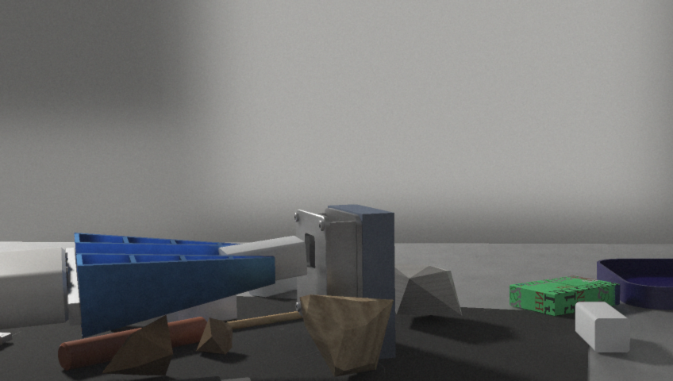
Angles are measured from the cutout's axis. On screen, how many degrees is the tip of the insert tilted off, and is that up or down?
6°, up

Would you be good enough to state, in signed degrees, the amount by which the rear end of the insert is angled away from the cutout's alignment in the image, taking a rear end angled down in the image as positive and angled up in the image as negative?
+6°

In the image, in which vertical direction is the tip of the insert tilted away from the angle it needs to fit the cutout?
Up

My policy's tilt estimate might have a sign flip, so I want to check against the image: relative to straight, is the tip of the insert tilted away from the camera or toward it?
The tip is tilted away from the camera.

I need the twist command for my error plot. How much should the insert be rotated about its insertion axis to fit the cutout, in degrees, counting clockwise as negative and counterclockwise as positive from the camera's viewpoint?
6°

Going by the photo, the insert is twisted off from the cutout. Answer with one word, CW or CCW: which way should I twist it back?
CCW

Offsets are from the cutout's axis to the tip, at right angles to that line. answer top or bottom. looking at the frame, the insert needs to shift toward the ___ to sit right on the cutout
top

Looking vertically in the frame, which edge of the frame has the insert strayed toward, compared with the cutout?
The bottom edge

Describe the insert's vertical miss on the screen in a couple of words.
Too far down
